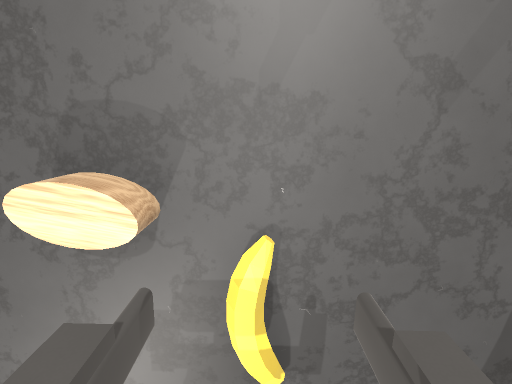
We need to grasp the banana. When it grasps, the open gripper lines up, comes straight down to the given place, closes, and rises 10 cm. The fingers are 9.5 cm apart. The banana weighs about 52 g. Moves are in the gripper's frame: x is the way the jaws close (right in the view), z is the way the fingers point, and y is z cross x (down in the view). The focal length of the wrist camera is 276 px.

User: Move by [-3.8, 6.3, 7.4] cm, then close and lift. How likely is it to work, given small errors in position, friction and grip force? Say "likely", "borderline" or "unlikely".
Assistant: borderline

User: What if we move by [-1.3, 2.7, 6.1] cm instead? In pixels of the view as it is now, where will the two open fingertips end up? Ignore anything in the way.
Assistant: [169, 287] and [303, 290]

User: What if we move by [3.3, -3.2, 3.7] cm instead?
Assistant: [231, 221] and [395, 224]

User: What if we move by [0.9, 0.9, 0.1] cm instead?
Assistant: [175, 321] and [370, 326]

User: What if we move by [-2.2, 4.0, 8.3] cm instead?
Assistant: [168, 285] and [286, 288]

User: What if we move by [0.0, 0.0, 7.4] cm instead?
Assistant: [191, 244] and [319, 247]

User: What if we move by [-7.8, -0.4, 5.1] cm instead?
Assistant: [64, 250] and [209, 253]
